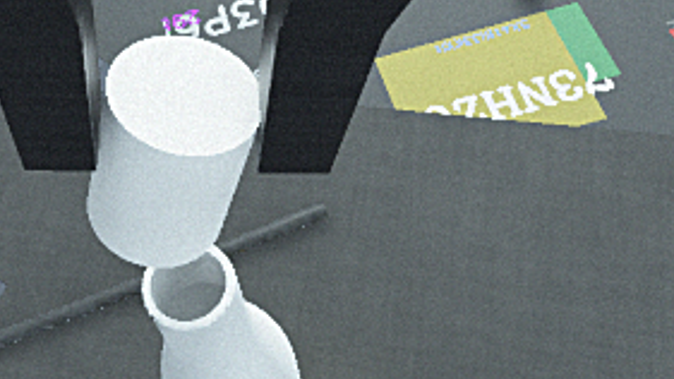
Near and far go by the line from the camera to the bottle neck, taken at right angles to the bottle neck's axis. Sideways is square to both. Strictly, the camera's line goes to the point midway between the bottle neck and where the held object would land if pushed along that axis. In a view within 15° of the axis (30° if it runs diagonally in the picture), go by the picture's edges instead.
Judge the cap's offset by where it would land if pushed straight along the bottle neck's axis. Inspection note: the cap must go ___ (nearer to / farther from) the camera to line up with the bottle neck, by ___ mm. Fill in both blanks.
Nearer to, 6 mm
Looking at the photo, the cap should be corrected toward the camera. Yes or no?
Yes
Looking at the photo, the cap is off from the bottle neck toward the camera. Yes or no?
No
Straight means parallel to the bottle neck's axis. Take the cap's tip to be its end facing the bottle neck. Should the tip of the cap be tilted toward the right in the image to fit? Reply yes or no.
yes
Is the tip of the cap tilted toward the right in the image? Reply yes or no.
no
